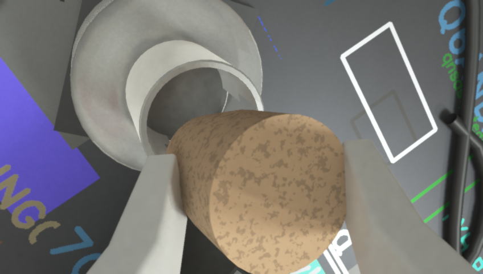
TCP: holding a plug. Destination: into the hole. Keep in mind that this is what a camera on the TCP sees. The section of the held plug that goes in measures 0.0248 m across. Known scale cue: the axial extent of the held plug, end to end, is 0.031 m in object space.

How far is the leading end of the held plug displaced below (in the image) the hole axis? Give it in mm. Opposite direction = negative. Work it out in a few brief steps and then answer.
Leading end at (208, 160), hole at (204, 124)
Gap along the axis ≈ 7.0 mm
Pushed straight in, it lands at (201, 149)
Its miss has a component of 24.9 px toward the bottom of the picture
Scale that way ≈ 4.23 px/mm
Offset = 24.9 / 4.23 = 5.9 mm
=> 5.9

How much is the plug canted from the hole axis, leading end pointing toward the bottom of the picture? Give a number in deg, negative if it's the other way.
8

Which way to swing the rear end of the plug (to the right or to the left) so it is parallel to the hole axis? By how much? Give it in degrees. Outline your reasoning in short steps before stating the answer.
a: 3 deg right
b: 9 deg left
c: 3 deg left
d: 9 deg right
Leading end at (208, 160)
30 mm back along its center line: (281, 194)
If it were straight, that would be at (253, 225)
The difference has a component of 29.2 px to the right
At about 5.91 px/mm, that's 29.2 / 5.91 = 4.9 mm
Its rear end leans asin(4.9 / 30) = 9° that way, so its leading end points to the left
=> b
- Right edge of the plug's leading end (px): (249, 154)
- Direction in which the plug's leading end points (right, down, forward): [-0.45, -0.14, 0.88]
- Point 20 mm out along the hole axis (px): (229, 154)
